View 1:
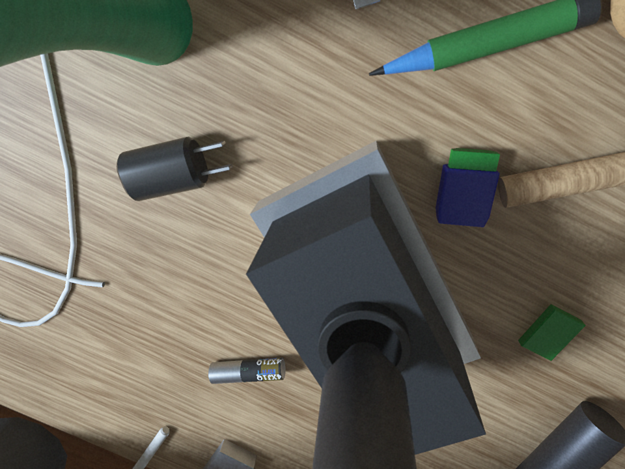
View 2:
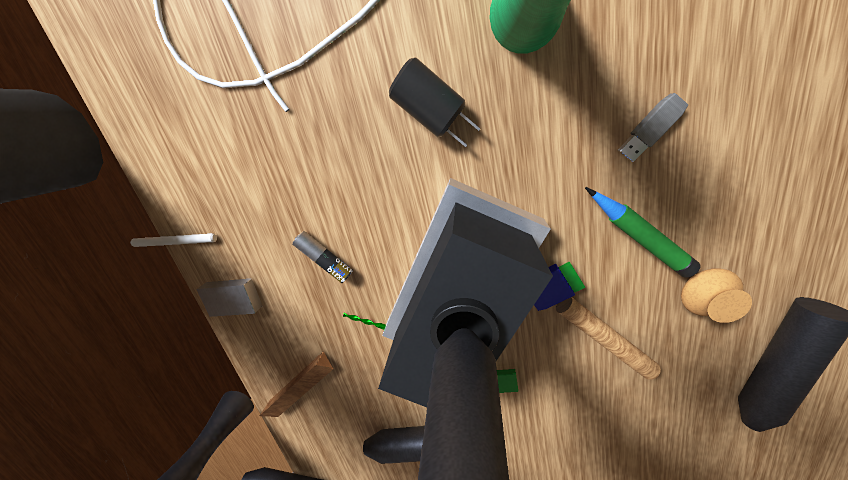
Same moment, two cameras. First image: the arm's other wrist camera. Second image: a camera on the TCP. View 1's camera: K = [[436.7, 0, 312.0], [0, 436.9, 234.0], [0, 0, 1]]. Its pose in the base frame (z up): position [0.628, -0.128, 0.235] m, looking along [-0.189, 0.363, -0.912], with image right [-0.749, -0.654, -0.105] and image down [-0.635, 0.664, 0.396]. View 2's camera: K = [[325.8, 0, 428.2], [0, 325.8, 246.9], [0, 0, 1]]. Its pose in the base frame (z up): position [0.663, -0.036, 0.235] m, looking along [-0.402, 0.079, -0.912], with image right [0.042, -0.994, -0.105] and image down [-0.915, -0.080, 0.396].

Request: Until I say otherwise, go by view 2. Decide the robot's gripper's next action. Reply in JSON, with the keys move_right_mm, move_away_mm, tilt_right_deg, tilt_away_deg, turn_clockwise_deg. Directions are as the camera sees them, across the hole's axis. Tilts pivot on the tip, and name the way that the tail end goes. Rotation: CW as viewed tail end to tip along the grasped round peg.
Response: {"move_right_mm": 0.0, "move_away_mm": 0.1, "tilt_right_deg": 0, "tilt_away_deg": 0, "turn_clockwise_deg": 0}
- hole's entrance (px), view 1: (363, 350)
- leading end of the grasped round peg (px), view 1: (363, 356)
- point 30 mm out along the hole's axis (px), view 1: (364, 405)
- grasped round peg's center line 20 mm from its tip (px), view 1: (363, 392)
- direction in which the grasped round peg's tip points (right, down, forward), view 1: [0.10, -0.40, 0.91]
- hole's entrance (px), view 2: (464, 334)
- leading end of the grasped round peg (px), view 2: (464, 339)
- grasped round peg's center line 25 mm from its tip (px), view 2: (464, 373)
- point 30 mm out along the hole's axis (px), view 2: (464, 375)
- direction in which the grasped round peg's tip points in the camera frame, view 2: [0.10, -0.40, 0.91]
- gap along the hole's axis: 3.6 mm
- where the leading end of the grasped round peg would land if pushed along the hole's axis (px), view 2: (464, 334)
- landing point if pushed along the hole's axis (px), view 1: (363, 350)
